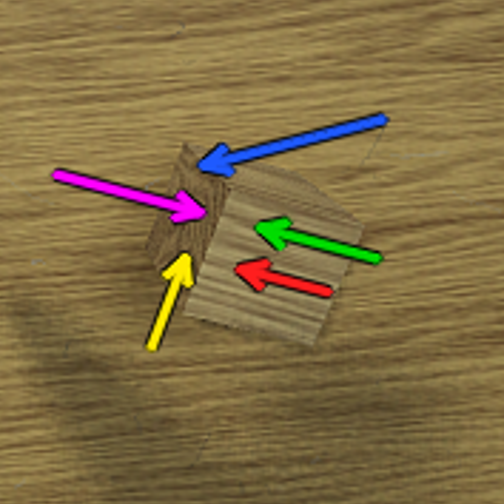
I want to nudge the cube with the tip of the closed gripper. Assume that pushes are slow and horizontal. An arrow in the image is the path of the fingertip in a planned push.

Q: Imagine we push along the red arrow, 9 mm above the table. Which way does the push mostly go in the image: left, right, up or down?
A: left

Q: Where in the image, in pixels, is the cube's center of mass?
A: (244, 237)

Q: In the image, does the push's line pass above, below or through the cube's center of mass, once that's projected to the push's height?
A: Below it

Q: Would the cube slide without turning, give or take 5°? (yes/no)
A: no
